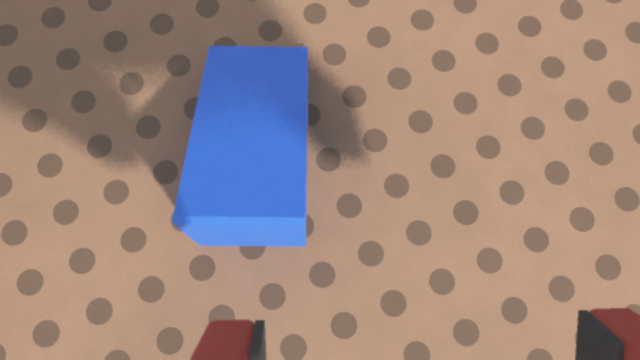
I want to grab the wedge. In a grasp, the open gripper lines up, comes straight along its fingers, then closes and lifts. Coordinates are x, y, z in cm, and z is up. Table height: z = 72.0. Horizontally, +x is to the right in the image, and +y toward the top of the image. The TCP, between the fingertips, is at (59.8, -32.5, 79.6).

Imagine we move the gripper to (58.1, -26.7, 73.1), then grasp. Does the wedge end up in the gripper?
No
